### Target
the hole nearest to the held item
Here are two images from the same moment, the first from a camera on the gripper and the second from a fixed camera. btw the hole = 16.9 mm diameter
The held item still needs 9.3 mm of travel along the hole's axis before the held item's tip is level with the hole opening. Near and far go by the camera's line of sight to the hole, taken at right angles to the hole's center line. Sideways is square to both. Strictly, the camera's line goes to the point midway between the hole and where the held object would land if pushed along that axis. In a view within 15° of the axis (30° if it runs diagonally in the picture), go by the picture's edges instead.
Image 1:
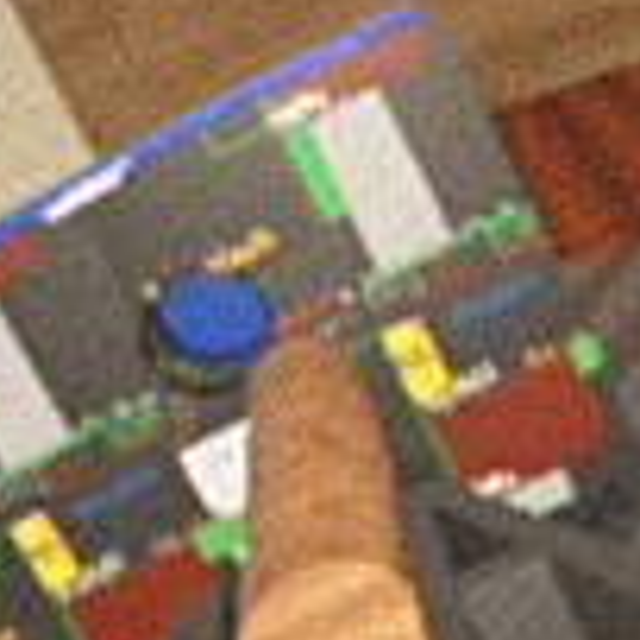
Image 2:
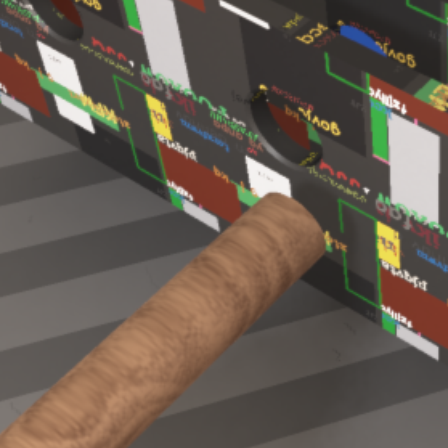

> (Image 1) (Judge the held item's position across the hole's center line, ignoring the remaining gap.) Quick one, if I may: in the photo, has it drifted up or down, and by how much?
Down, 6 mm

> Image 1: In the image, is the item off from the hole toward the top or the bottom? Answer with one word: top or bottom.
bottom

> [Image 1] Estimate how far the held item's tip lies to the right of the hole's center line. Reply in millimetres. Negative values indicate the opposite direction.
13

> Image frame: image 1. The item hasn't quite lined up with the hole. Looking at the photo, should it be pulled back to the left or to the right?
It should be pulled back to the left.

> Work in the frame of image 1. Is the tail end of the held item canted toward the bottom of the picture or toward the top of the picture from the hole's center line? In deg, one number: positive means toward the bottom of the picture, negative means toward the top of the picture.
-1

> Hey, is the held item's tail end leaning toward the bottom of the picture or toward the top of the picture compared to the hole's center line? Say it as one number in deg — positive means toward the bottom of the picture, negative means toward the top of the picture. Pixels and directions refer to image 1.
-1

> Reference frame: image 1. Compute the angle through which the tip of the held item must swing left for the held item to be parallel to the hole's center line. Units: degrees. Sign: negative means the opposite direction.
0

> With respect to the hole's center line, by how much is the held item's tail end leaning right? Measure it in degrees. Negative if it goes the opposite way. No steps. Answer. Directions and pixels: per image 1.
0

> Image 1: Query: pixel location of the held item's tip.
(306, 394)

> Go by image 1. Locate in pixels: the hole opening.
(207, 334)

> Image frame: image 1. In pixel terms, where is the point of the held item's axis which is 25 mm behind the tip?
(313, 445)

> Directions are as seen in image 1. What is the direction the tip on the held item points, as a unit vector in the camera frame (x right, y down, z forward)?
[-0.06, -0.37, 0.93]

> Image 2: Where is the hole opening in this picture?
(283, 131)

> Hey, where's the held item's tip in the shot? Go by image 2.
(293, 225)

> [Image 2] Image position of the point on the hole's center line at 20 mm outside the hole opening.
(207, 197)

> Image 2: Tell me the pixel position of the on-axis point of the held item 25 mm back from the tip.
(198, 315)

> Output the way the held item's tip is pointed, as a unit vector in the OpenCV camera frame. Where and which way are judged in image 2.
[0.55, -0.61, 0.57]

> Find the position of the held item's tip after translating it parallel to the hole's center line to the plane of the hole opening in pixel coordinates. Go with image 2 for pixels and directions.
(325, 194)

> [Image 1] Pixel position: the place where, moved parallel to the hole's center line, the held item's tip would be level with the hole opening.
(305, 377)
